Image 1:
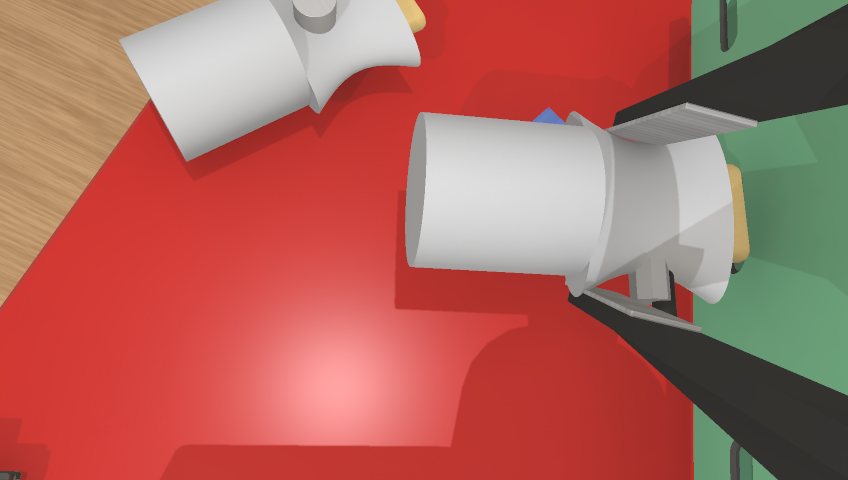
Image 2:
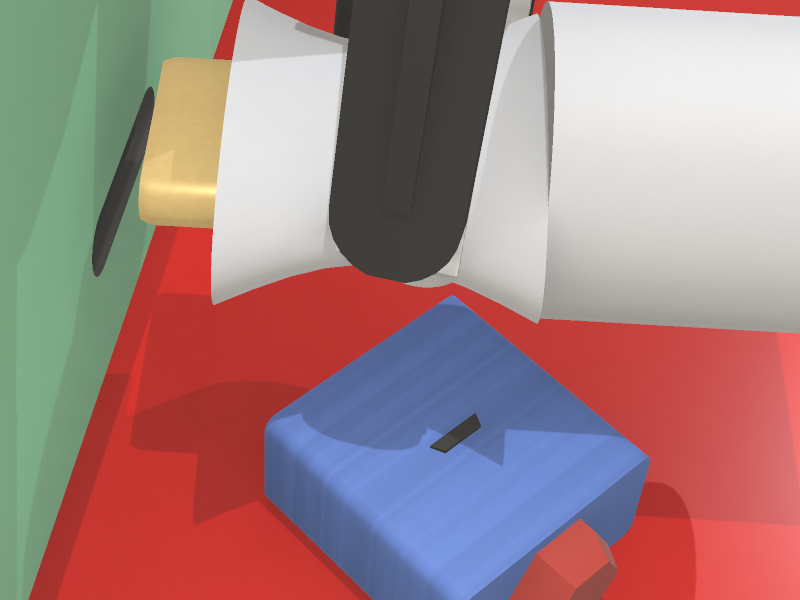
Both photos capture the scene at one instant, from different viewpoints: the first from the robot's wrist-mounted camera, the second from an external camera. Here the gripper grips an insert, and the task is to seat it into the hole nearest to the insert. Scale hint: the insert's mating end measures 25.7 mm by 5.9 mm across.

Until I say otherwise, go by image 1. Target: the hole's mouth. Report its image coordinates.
(734, 222)
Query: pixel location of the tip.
(737, 213)
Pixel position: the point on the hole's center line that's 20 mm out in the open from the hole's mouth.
(662, 208)
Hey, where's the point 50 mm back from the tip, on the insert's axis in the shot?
(546, 199)
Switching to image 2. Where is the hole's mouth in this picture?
(124, 178)
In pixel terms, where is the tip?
(153, 137)
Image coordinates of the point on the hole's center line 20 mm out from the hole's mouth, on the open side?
(295, 204)
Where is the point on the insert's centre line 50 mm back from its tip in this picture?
(596, 163)
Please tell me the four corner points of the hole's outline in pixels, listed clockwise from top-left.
(150, 85), (153, 123), (97, 278), (93, 239)
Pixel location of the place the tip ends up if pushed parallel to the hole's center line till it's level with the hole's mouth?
(122, 132)
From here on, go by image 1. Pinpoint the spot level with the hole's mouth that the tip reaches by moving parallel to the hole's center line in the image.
(751, 215)
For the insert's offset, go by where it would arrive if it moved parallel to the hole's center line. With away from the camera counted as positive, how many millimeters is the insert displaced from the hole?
-6.4 mm
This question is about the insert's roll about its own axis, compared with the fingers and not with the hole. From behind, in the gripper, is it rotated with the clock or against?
against
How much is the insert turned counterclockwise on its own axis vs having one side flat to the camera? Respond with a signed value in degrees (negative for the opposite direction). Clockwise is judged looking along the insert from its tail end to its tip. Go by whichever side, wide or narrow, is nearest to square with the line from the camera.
+19
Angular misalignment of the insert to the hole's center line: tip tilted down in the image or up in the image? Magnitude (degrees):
Up, 6 degrees
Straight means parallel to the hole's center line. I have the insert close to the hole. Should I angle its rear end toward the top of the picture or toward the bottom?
Top
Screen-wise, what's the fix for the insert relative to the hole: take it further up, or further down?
Take it further down on the screen.
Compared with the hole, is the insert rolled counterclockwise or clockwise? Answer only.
Clockwise
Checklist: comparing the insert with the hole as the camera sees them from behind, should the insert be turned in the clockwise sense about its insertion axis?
No
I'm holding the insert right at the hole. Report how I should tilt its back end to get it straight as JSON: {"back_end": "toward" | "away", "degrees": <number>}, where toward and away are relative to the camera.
{"back_end": "away", "degrees": 3}
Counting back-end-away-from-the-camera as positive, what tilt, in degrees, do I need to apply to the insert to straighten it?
3 degrees
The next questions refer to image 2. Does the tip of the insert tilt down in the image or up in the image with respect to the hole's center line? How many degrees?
Down, 5 degrees
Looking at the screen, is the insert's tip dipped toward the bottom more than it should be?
Yes
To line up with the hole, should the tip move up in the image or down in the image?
Down
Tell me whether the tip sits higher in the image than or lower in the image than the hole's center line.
Higher
